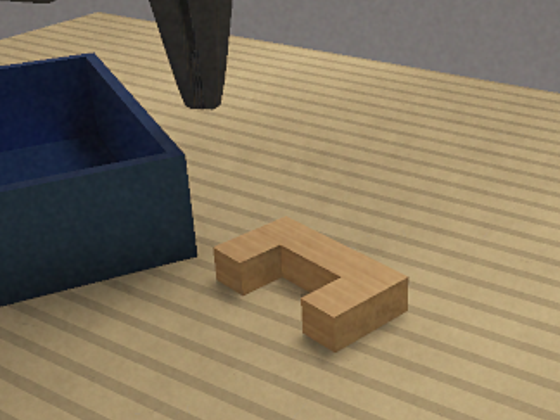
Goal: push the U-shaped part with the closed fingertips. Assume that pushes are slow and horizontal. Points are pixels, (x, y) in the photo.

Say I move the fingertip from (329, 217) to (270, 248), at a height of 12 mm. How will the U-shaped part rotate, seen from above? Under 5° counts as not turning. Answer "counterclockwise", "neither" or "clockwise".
counterclockwise

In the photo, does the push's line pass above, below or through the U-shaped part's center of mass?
Above it

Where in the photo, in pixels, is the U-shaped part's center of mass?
(314, 275)
